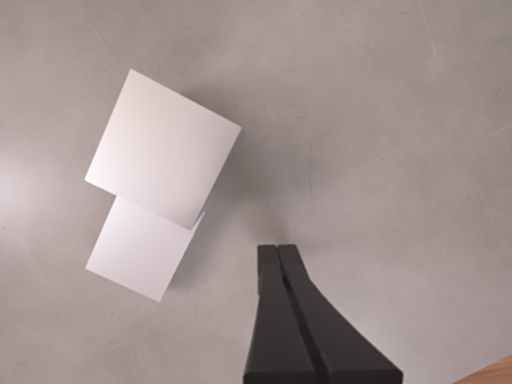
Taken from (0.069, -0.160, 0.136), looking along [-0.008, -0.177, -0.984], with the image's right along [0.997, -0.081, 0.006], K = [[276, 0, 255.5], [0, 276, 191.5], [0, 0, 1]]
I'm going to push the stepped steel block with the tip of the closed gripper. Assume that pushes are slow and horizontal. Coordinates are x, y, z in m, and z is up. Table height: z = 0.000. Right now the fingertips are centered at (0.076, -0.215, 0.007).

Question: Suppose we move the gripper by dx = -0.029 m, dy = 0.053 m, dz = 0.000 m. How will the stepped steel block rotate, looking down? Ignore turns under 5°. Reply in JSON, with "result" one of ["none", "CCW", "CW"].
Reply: {"result": "CCW"}
